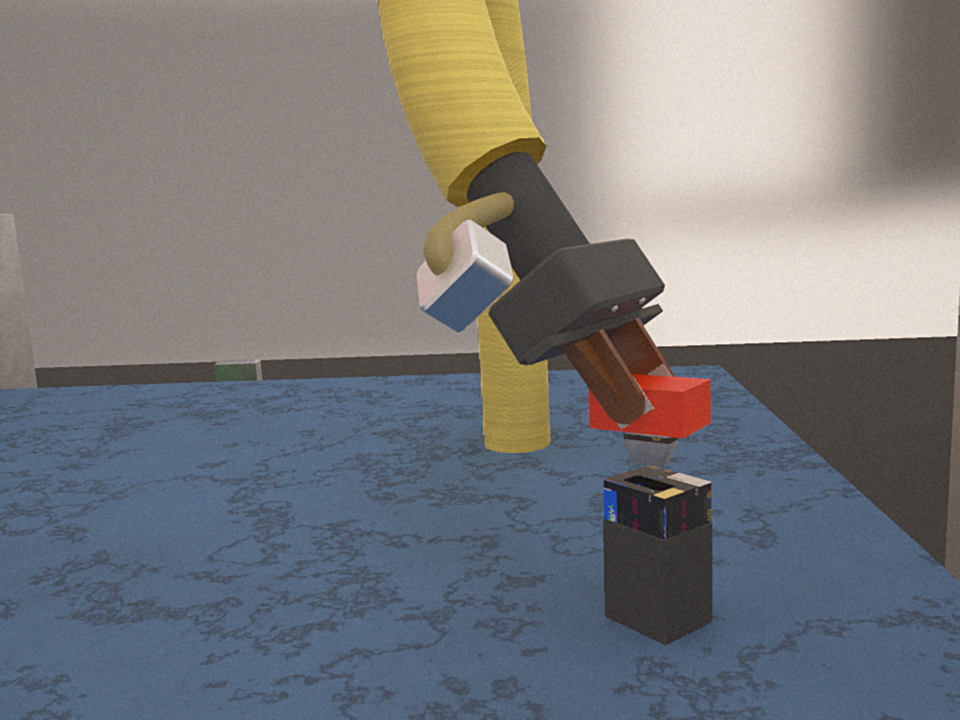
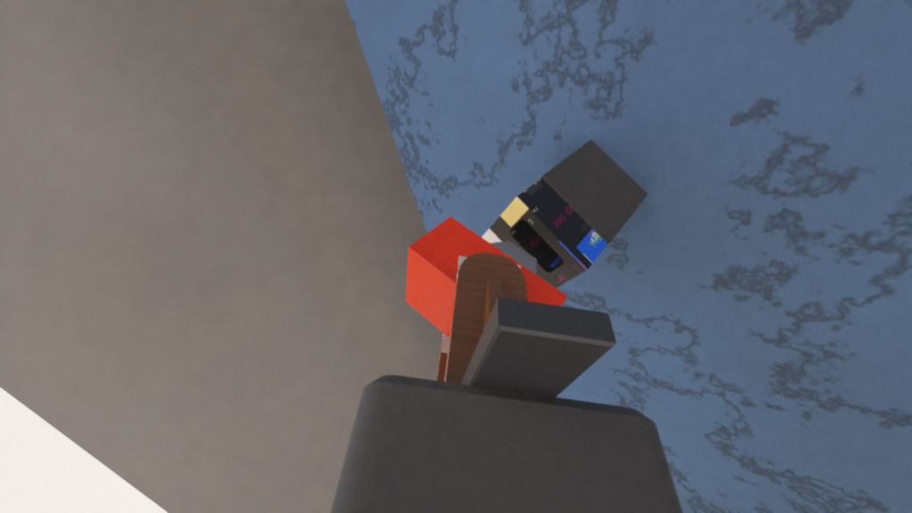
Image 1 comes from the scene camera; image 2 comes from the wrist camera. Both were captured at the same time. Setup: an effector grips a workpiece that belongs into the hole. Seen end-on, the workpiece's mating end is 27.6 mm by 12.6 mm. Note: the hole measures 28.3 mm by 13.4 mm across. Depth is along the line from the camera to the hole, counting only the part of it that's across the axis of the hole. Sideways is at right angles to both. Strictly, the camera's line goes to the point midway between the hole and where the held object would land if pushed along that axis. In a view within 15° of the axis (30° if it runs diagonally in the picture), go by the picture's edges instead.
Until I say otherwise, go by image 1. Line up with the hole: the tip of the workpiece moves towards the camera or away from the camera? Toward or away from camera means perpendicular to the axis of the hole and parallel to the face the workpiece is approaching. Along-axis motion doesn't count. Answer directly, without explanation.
Away
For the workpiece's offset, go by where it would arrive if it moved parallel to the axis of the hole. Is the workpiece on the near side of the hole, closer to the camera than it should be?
Yes
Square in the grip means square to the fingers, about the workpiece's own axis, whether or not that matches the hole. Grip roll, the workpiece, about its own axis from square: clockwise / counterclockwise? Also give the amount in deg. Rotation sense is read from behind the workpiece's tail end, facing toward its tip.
Clockwise, 1°
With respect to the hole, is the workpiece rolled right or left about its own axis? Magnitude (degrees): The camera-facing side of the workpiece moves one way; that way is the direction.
Right, 17°
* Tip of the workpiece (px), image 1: [650, 463]
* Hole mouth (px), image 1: [648, 483]
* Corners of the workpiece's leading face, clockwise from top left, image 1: [634, 463], [640, 460], [667, 463], [661, 467]
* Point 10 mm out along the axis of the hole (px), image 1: [648, 465]
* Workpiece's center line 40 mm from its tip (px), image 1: [649, 391]
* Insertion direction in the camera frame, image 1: [0.04, 0.98, 0.18]
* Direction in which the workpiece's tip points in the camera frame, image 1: [0.05, 0.99, 0.16]
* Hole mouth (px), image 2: [535, 246]
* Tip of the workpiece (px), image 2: [520, 255]
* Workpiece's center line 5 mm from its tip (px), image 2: [514, 260]
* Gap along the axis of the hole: 11.7 mm
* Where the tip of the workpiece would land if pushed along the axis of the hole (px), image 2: [533, 242]
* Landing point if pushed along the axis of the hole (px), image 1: [651, 484]
